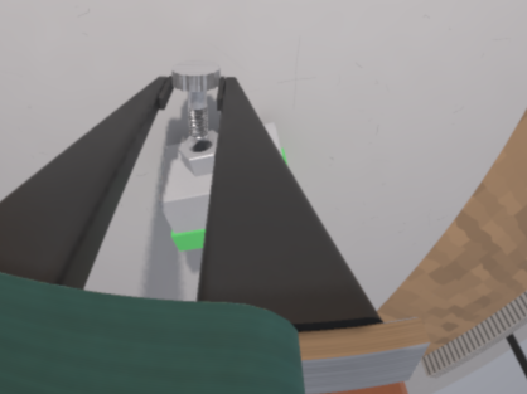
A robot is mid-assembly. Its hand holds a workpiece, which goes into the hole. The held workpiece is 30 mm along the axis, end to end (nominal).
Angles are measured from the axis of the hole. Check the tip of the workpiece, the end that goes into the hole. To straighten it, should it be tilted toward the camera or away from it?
Away from it
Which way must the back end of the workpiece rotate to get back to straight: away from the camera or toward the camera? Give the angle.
Toward the camera, 4°
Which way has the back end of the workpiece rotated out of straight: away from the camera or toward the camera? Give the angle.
Away from the camera, 4°
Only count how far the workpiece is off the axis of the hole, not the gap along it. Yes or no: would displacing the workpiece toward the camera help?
No
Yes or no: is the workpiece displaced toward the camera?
Yes
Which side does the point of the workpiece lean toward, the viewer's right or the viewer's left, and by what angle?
The viewer's left, 15°
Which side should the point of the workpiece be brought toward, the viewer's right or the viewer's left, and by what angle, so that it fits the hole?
The viewer's right, 15°
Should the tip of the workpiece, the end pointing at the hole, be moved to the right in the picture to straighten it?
Yes
